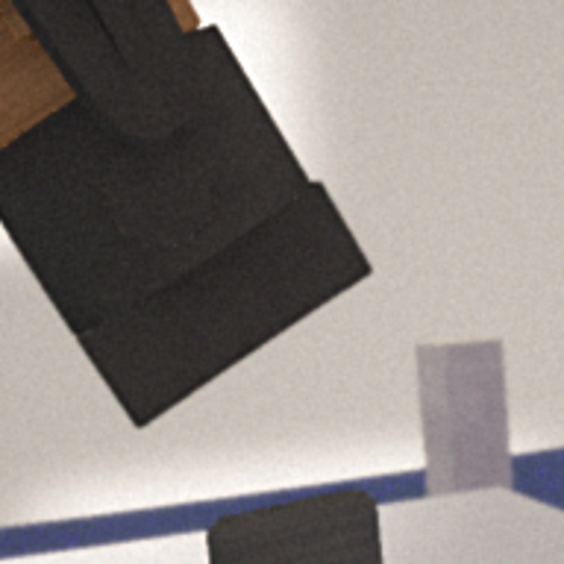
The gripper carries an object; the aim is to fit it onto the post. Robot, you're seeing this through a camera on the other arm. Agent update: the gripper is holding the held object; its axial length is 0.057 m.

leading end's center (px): (245, 340)
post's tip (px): (292, 504)
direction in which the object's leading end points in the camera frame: [0.48, 0.80, 0.36]
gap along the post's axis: 20.8 mm
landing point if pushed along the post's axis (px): (261, 497)
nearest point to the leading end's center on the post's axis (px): (275, 339)
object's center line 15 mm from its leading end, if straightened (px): (235, 225)

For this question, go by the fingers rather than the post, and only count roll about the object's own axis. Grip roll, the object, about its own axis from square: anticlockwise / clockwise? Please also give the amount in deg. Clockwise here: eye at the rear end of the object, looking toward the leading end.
18 degrees clockwise

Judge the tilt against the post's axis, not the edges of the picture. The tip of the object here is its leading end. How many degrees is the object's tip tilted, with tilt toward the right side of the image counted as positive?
26°

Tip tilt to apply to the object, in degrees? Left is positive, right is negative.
+26°

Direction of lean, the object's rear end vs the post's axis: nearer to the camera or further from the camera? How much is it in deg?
11 degrees nearer

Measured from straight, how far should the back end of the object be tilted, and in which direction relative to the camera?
11°, away from the camera

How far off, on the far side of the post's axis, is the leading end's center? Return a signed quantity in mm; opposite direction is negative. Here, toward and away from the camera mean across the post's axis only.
6.4

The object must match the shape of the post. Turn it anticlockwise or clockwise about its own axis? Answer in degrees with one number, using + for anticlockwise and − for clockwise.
19

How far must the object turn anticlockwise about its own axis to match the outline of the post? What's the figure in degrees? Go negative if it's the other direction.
19
